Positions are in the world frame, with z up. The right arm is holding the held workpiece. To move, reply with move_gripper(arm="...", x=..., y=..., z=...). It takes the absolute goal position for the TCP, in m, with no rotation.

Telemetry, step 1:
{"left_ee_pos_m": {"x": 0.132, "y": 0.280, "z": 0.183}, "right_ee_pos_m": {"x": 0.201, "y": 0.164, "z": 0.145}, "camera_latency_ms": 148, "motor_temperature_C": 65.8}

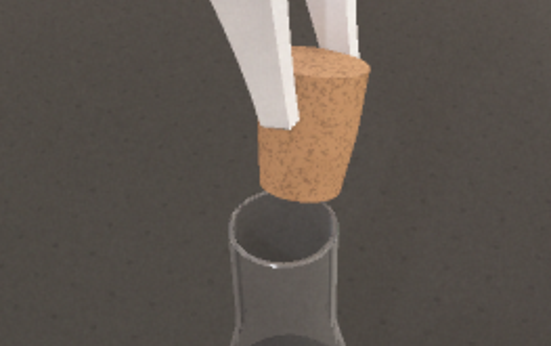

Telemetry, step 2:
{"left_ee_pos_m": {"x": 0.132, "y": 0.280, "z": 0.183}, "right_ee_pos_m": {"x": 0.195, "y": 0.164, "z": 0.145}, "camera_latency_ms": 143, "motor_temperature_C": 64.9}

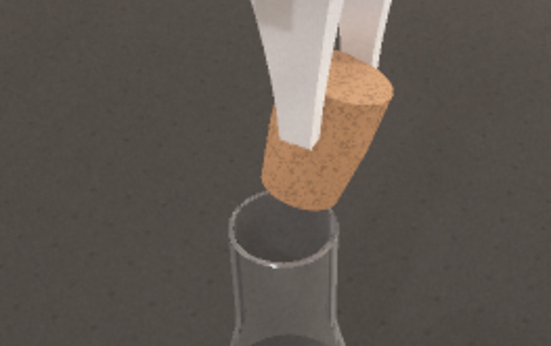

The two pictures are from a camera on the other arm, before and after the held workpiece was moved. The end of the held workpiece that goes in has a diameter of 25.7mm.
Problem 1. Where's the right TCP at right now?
{"x": 0.195, "y": 0.164, "z": 0.145}
